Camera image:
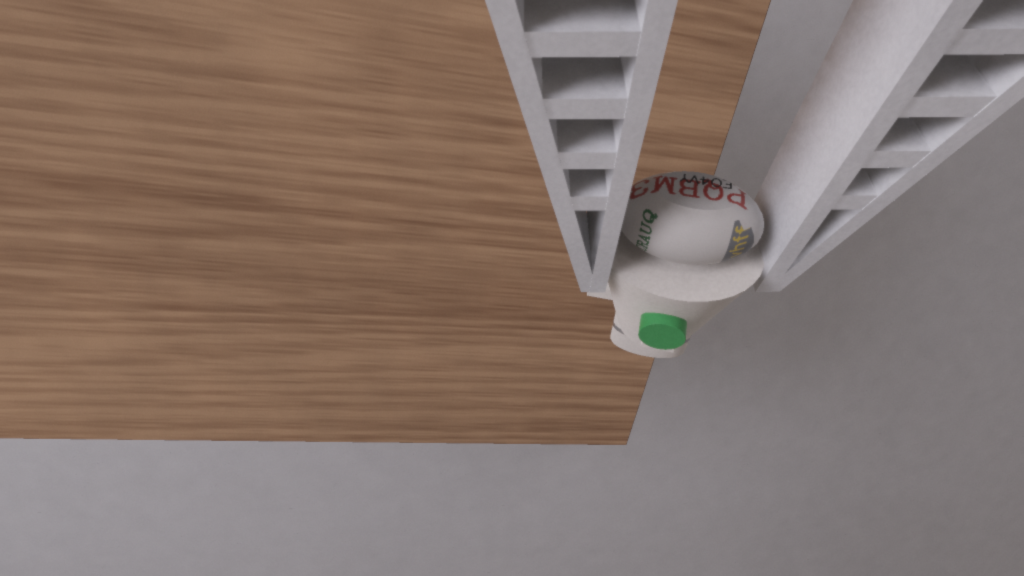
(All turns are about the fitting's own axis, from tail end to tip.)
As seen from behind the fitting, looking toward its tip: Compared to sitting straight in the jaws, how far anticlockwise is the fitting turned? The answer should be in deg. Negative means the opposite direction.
-14
